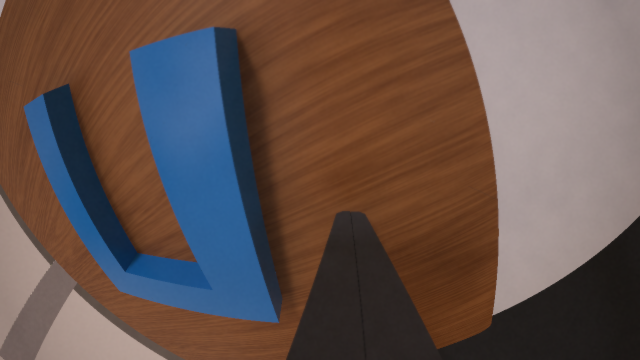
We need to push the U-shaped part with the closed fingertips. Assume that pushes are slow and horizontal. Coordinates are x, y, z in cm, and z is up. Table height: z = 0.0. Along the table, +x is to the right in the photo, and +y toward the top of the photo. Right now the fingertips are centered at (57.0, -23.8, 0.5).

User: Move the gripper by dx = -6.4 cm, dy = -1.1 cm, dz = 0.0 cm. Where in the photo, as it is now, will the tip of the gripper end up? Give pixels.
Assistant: (198, 229)

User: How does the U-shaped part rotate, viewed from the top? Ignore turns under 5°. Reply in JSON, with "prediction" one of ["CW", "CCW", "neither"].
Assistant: {"prediction": "neither"}

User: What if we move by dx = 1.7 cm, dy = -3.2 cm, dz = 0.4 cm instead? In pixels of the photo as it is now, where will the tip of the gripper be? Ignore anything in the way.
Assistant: (382, 274)

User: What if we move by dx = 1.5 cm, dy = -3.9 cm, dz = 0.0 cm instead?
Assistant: (374, 276)
